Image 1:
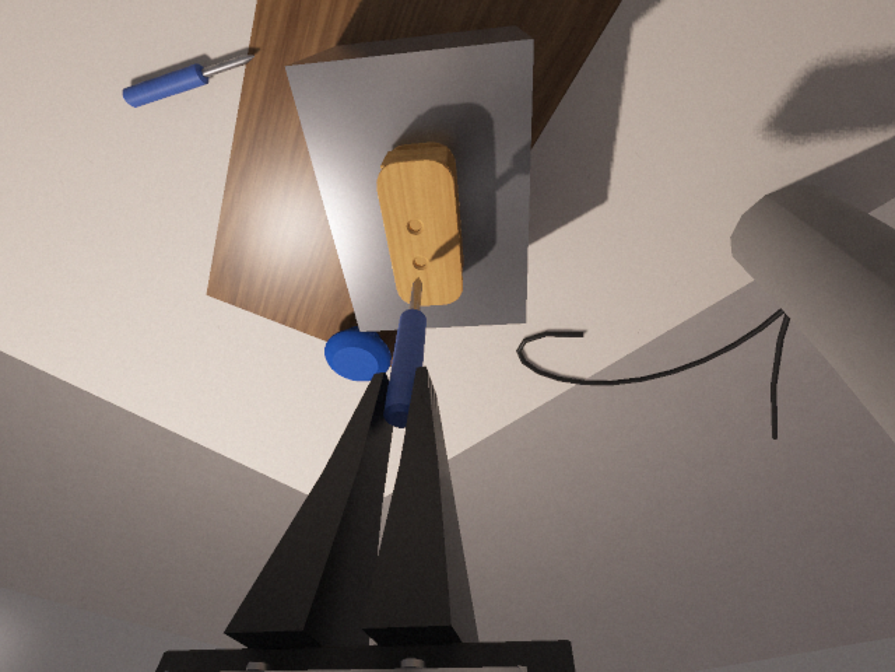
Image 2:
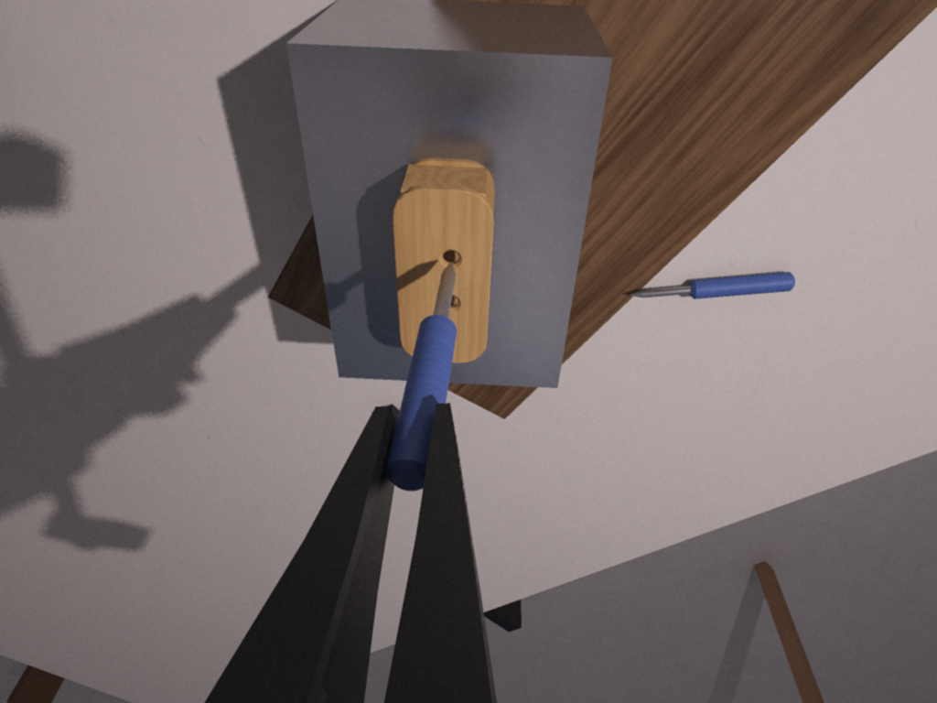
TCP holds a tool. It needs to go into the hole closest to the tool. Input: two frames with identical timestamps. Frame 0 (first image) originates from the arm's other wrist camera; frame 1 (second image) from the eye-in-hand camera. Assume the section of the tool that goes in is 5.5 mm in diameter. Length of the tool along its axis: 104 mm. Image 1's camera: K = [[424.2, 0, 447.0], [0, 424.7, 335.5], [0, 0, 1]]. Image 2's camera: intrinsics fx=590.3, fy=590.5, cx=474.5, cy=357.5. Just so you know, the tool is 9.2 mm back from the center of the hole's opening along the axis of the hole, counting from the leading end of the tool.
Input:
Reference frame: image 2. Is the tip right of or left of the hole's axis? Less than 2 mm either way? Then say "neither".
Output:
neither
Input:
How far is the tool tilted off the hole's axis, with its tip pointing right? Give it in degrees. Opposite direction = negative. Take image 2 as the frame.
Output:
2
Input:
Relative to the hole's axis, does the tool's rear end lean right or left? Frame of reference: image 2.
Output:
Left
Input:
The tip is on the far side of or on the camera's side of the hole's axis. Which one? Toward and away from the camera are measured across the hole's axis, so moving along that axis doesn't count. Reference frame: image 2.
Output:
Camera's side
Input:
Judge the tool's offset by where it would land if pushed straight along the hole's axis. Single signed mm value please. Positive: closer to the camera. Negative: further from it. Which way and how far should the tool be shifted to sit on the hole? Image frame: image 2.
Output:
-3.8
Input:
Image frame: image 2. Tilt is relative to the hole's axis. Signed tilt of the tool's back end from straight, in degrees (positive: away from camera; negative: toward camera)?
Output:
+2°
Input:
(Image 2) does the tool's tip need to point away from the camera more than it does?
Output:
yes
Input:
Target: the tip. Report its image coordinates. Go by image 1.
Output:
(418, 277)
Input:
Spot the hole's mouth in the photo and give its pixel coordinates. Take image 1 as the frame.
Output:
(420, 263)
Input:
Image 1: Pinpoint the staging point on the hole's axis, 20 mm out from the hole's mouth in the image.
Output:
(417, 281)
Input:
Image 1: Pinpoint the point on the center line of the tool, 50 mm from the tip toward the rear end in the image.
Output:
(411, 330)
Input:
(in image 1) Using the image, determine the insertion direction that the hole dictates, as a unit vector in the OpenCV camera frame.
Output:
[0.04, -0.63, 0.78]
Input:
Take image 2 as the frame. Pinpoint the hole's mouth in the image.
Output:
(450, 259)
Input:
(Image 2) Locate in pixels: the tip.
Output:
(451, 263)
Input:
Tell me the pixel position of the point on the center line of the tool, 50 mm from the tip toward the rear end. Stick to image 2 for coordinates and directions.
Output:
(435, 345)
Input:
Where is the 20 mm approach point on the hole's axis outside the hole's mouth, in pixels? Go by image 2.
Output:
(446, 286)
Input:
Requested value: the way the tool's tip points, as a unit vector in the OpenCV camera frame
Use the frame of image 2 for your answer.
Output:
[0.08, -0.66, 0.74]
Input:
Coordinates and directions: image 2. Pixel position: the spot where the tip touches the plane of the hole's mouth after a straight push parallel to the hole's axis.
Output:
(452, 251)
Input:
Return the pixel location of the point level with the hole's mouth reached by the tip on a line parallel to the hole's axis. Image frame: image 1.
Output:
(420, 268)
